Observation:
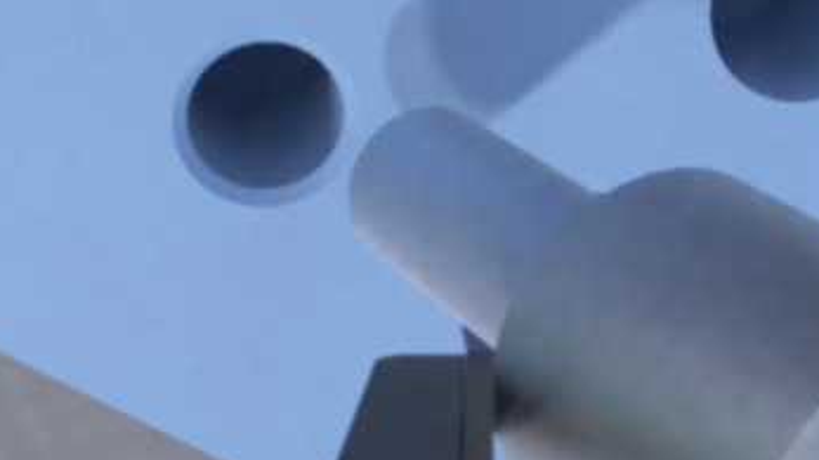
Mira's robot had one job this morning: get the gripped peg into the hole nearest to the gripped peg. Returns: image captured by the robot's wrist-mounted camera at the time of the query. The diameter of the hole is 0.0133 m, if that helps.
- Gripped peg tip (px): (421, 184)
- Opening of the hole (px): (267, 121)
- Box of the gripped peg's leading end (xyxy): [347, 106, 492, 261]
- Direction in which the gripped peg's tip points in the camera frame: [-0.51, -0.31, 0.80]
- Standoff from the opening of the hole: 11.2 mm
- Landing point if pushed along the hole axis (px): (399, 136)
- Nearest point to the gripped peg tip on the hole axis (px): (279, 169)
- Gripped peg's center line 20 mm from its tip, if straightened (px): (472, 293)

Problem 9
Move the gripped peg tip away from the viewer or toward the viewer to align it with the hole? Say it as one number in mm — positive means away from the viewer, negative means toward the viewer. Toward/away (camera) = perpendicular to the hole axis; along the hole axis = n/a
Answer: -5.3
